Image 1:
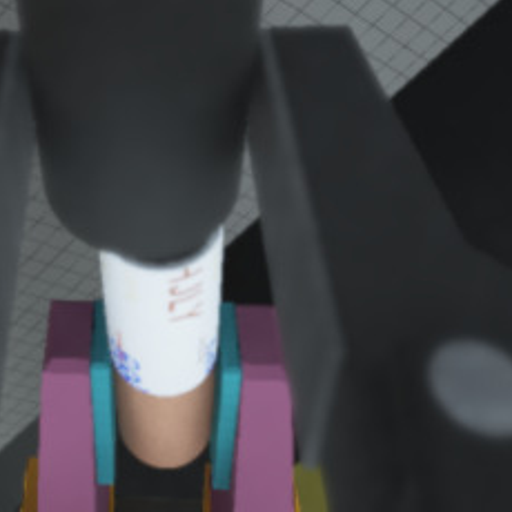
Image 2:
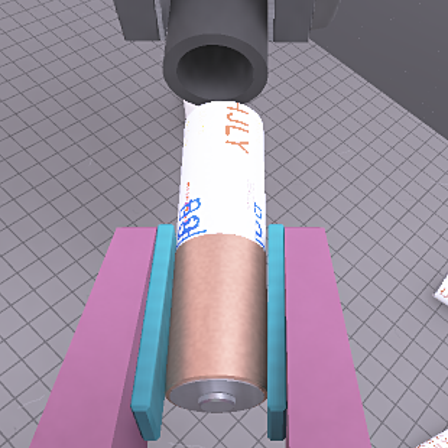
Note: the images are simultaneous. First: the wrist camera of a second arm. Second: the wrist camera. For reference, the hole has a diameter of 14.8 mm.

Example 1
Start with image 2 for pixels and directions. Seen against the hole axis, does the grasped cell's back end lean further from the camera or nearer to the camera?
Nearer
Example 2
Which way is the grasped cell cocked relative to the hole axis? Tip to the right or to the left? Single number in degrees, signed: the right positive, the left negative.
-0.9
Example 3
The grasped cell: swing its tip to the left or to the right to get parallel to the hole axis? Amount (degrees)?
Right, 0.9 degrees
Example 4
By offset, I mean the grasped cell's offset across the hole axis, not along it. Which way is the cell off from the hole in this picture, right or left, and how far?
Right, 2.2 mm
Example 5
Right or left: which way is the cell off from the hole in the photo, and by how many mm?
Right, 2.2 mm
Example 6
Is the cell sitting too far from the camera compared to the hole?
Yes
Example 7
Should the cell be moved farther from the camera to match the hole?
No
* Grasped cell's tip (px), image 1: (159, 214)
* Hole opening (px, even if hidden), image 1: (140, 168)
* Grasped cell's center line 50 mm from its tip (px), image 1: (164, 417)
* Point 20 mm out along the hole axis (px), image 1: (142, 271)
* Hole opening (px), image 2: (215, 73)
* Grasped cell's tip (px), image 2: (224, 127)
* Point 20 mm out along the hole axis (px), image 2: (210, 157)
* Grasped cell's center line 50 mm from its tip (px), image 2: (217, 397)
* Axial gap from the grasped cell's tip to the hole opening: 11.4 mm
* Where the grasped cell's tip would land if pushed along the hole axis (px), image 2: (226, 81)
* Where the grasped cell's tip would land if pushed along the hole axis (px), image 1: (159, 151)
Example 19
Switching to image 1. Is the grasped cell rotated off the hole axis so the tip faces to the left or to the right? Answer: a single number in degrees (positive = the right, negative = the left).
-1.2
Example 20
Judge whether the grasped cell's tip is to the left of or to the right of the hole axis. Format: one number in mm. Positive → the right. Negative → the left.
2.0
